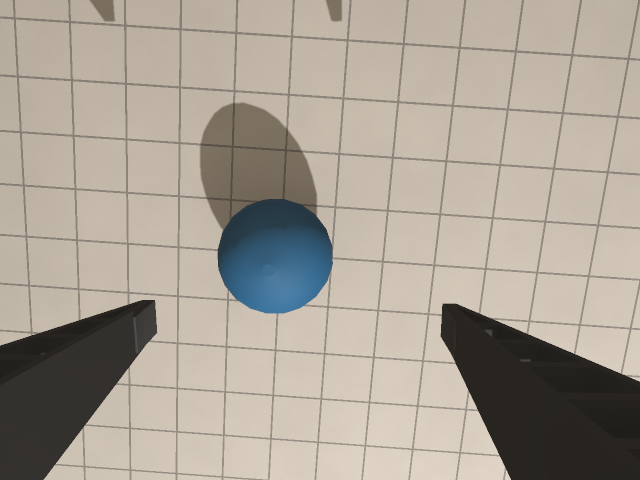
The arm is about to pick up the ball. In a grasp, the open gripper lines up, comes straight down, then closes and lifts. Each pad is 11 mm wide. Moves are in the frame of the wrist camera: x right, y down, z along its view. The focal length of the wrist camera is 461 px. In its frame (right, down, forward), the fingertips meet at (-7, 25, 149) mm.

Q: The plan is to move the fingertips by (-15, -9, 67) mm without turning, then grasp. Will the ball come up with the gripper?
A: Yes

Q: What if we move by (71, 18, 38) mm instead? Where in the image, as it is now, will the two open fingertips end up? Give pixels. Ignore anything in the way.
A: (365, 344) and (593, 347)

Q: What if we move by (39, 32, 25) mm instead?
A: (283, 389) and (529, 393)

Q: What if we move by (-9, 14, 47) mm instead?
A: (174, 331) and (390, 334)

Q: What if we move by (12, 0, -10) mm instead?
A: (184, 322) and (491, 326)
